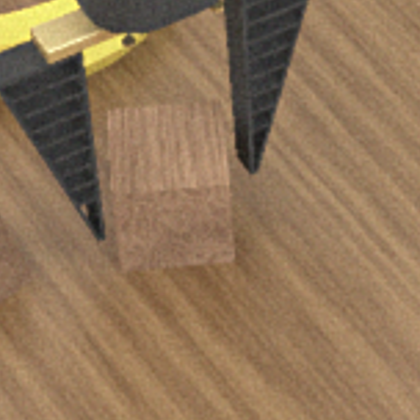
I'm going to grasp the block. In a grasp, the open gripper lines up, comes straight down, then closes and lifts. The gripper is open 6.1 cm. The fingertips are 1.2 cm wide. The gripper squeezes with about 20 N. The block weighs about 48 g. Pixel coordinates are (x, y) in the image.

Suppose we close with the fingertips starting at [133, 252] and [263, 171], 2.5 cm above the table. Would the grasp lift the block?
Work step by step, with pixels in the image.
Way in: clear.
The fingers overlap it by 1.8 cm from their tips.
They meet a corner or a slope.
That's too steep for friction to hold.
Answer: No
